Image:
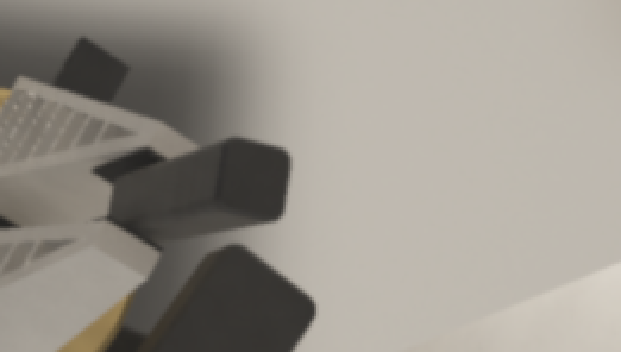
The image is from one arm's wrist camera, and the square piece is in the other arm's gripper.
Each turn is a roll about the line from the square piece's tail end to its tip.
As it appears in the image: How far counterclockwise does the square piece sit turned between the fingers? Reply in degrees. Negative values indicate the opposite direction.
19

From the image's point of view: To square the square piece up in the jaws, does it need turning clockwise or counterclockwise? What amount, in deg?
Clockwise, 19°

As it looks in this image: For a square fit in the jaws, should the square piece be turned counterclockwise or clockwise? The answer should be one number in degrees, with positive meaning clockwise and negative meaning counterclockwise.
19

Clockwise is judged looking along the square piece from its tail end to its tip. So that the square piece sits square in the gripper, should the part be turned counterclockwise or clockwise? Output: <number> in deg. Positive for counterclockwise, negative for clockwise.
19
